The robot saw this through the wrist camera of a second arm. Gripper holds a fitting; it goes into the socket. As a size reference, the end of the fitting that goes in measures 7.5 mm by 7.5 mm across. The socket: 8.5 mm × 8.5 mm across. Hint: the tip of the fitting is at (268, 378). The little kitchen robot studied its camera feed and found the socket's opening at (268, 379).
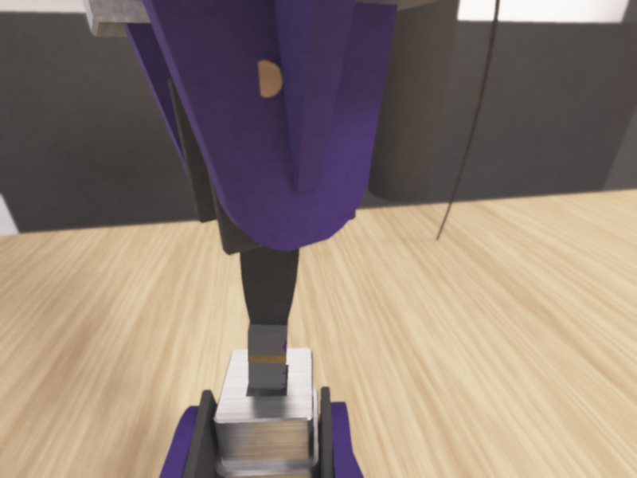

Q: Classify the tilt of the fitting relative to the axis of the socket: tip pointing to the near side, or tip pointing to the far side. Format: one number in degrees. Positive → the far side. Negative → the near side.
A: 1

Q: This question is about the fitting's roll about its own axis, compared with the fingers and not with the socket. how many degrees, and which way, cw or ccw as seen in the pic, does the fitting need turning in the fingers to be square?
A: 28° ccw

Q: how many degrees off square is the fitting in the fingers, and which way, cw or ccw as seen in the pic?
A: 28° cw

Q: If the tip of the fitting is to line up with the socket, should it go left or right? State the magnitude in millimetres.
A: 0.0 mm

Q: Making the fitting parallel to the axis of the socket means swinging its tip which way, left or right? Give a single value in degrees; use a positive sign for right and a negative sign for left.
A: 4

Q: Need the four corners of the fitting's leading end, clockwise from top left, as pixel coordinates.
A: (256, 368), (281, 368), (280, 389), (253, 389)

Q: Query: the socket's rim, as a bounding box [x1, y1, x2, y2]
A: [245, 364, 288, 396]

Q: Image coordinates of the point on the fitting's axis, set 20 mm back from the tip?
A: (269, 303)

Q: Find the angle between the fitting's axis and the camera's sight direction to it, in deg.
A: 42

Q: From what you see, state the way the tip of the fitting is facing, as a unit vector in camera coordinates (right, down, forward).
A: [-0.08, 0.90, 0.43]

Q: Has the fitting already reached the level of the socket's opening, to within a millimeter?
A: yes

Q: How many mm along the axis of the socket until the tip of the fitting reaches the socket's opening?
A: 0.4 mm

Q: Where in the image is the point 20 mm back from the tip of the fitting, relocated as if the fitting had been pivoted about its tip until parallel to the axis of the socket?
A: (261, 302)

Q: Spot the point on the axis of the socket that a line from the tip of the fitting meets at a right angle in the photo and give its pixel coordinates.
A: (268, 378)

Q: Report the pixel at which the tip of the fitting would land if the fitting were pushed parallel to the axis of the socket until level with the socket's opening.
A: (268, 379)

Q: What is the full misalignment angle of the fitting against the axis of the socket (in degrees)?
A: 4
